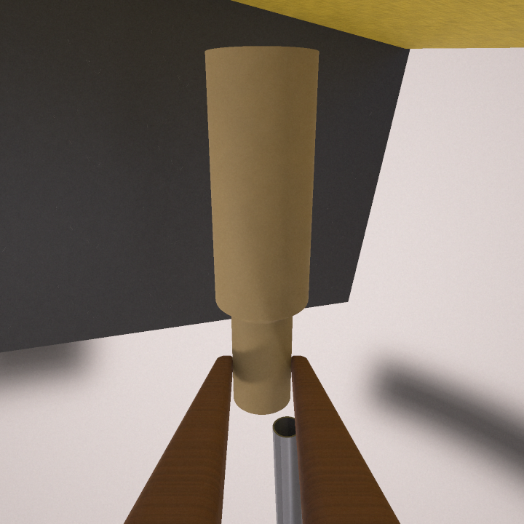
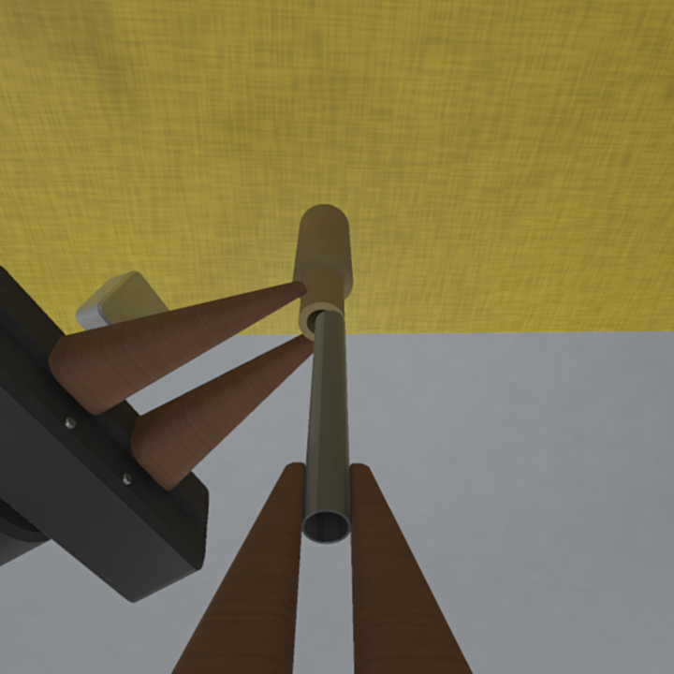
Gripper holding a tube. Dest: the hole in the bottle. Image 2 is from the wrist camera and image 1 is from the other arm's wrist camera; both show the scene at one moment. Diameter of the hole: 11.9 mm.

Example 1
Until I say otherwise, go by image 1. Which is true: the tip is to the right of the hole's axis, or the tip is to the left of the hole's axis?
Right
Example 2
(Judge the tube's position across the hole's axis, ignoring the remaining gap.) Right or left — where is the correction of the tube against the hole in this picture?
Left
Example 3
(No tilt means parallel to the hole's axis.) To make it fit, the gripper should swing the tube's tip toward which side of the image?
Right
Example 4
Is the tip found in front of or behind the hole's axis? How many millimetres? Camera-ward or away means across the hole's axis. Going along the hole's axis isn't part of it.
Behind, 9 mm
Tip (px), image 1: (287, 426)
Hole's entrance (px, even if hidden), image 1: (262, 395)
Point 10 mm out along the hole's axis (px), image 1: (262, 420)
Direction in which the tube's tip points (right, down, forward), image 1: [-0.04, -0.93, -0.37]
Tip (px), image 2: (330, 323)
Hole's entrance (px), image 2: (321, 322)
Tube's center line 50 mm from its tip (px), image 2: (328, 413)
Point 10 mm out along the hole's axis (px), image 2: (321, 336)
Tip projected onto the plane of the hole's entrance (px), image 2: (330, 295)
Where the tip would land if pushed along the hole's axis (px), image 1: (288, 378)
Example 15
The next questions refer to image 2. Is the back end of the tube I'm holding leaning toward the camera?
Yes.
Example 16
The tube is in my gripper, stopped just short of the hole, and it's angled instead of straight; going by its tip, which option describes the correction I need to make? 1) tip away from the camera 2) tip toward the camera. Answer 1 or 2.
2
